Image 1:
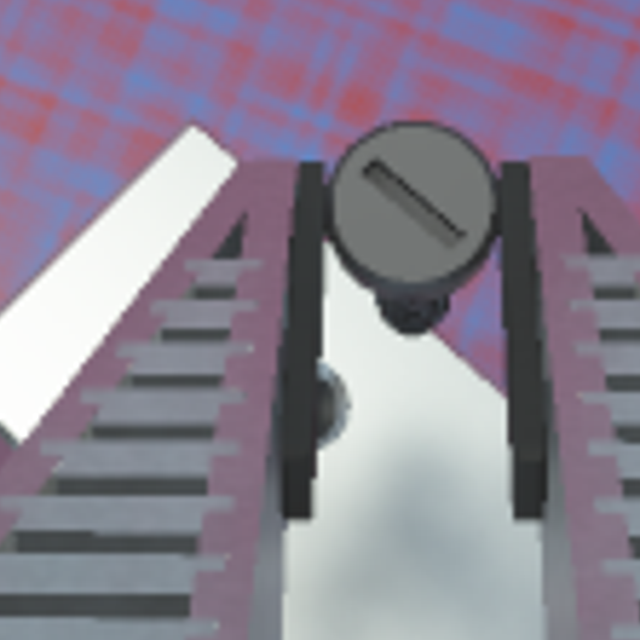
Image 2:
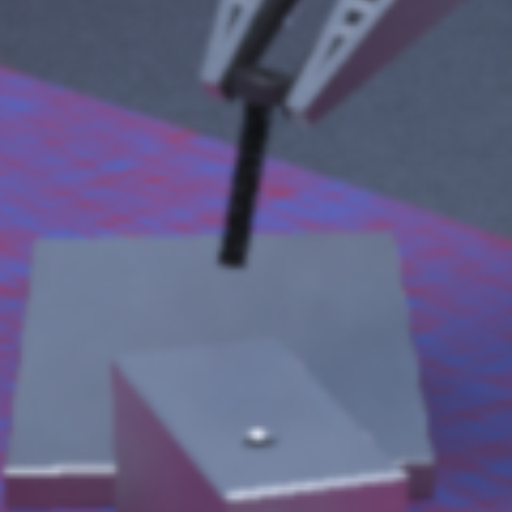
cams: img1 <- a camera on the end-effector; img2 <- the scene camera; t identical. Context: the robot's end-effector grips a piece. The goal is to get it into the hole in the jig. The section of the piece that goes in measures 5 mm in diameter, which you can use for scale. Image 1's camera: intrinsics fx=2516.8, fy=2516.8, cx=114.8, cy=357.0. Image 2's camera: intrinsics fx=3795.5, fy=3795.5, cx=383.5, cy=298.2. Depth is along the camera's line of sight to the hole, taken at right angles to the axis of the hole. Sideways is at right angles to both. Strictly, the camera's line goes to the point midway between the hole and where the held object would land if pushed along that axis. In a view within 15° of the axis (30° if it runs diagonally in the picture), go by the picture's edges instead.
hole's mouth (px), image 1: (300, 404)
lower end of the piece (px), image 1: (412, 300)
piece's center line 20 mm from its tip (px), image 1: (412, 243)
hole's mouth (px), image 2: (258, 438)
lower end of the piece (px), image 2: (231, 264)
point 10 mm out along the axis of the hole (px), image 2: (257, 379)
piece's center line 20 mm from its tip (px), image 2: (252, 143)
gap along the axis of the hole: 28 mm
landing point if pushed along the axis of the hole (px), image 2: (234, 433)
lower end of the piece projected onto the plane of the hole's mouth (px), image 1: (360, 408)

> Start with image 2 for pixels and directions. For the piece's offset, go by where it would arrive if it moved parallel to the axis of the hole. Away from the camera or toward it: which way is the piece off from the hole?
away

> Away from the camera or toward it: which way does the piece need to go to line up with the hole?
toward

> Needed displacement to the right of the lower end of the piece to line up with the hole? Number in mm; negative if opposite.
4

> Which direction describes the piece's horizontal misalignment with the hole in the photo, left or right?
Left

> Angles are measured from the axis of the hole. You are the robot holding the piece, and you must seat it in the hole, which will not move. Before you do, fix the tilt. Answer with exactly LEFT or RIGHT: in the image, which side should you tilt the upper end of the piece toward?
LEFT

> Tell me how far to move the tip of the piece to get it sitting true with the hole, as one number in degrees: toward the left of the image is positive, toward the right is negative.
-10.9°

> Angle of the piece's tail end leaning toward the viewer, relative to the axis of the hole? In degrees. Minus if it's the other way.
-2.2

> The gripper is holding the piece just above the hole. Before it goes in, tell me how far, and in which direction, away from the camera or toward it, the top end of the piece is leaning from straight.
2.2 degrees, away from the camera

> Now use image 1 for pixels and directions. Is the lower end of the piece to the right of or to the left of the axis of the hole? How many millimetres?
right, 4 mm
